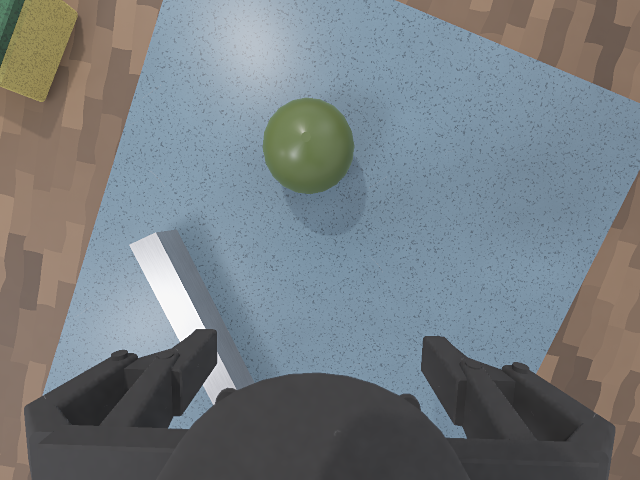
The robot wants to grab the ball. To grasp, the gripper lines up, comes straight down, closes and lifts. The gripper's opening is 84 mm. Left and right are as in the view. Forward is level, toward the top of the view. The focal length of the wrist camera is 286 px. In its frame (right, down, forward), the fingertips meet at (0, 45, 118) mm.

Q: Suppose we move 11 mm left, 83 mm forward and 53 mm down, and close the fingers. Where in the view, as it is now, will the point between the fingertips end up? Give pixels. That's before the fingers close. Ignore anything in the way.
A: (301, 163)

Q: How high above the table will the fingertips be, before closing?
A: 29 mm

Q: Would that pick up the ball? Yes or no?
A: Yes
